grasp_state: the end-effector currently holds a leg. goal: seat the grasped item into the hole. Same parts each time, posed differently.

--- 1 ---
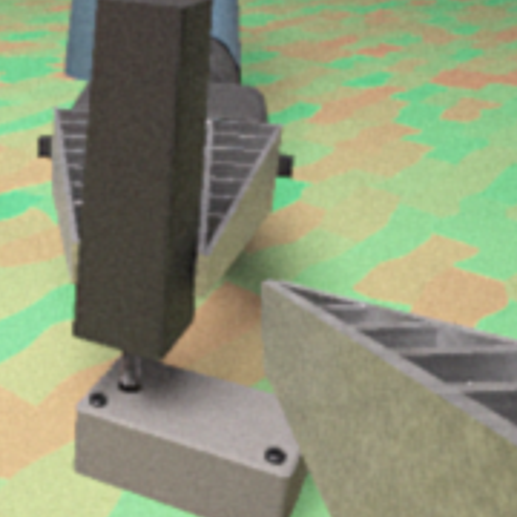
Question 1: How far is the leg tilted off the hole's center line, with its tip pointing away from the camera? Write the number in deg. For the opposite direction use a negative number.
0.0
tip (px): (130, 380)
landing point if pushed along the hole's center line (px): (130, 386)
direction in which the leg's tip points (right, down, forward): [-0.04, 0.92, 0.38]

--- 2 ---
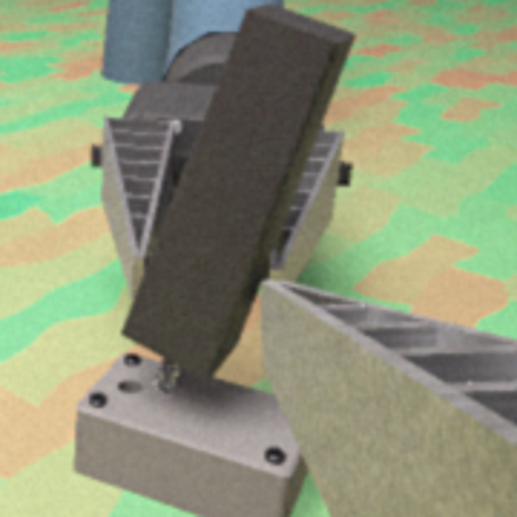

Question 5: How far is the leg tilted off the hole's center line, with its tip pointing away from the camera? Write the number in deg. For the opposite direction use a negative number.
1.8
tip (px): (162, 387)
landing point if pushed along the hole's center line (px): (161, 393)
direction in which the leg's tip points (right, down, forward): [-0.26, 0.87, 0.42]

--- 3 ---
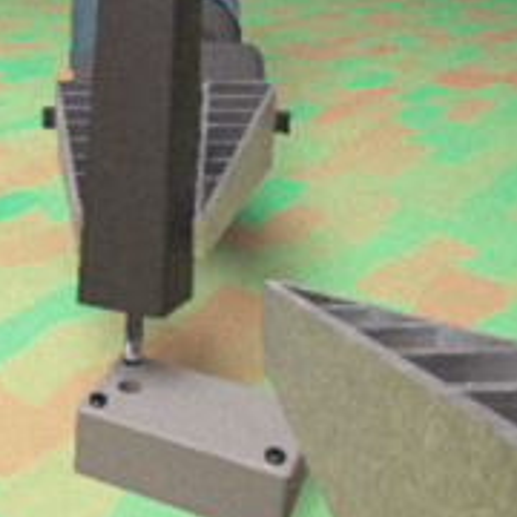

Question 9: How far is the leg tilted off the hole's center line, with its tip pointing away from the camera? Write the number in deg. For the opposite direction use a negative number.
-11.1
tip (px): (132, 356)
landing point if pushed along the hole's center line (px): (131, 372)
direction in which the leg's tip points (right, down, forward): [-0.04, 0.98, 0.20]

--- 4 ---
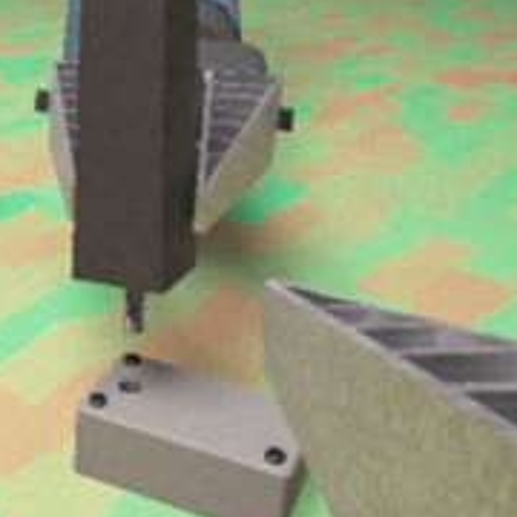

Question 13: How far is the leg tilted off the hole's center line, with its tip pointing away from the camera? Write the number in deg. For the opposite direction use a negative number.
-6.9
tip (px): (134, 331)
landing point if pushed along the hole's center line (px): (130, 389)
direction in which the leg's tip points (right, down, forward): [0.00, 0.96, 0.27]

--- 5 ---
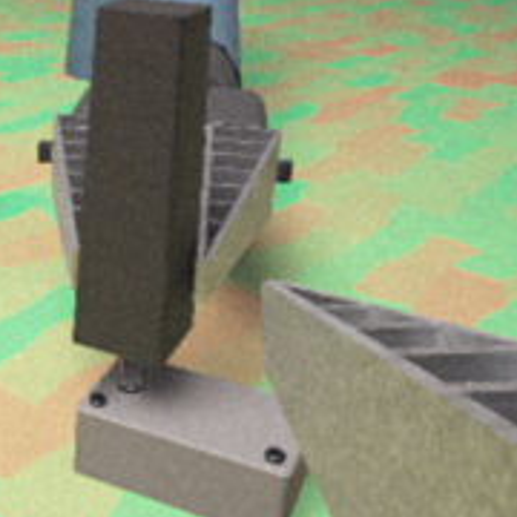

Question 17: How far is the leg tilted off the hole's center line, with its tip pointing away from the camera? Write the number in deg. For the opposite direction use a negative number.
0.0
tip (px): (130, 385)
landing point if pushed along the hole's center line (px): (130, 386)
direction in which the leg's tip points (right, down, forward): [-0.04, 0.92, 0.38]
